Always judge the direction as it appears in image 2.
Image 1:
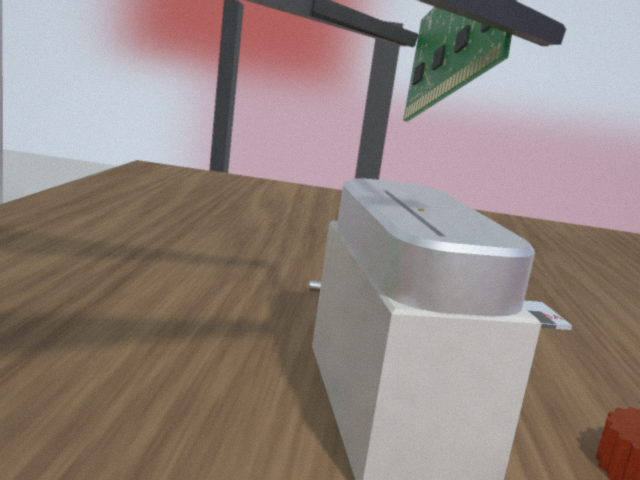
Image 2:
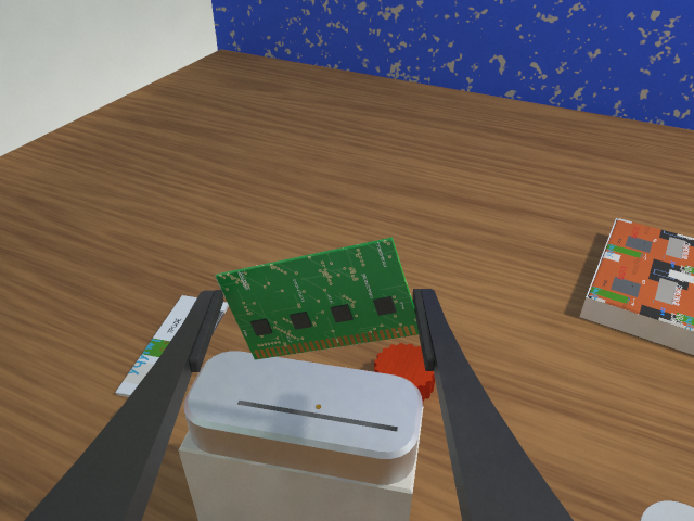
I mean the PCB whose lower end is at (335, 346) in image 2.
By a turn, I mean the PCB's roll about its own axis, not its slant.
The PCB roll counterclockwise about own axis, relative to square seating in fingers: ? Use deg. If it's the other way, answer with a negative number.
-11

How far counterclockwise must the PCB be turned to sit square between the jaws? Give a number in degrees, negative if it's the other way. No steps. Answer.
11
